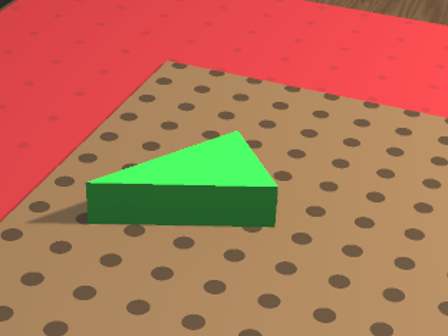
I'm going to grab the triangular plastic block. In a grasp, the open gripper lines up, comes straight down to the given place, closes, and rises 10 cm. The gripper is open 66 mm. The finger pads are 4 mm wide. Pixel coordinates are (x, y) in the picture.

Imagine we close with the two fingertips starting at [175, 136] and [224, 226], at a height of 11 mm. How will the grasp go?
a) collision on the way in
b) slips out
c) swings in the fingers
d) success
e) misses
d
